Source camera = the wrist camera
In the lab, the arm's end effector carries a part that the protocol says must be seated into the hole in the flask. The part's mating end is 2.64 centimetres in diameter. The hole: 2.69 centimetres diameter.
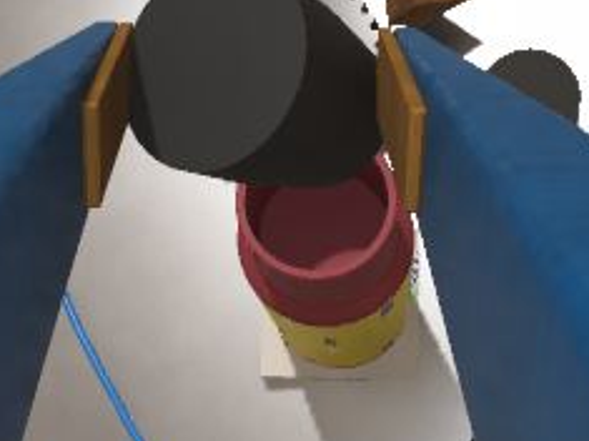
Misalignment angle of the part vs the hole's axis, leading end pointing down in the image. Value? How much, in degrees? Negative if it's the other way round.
-2
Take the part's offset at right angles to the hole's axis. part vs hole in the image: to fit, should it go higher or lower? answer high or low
high
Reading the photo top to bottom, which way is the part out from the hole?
Toward the bottom
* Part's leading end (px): [324, 112]
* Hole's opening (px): [316, 199]
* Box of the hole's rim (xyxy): [244, 131, 387, 270]
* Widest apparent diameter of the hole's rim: 144 px
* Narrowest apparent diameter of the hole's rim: 138 px
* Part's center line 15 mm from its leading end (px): [267, 86]
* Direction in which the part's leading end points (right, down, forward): [0.52, 0.27, 0.81]
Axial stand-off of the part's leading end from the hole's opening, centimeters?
Unclear when looking along the axis: about 4.40 to 6.80 cm. A side view would settle it.
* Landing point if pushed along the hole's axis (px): [340, 207]
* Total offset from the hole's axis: 0.48 cm
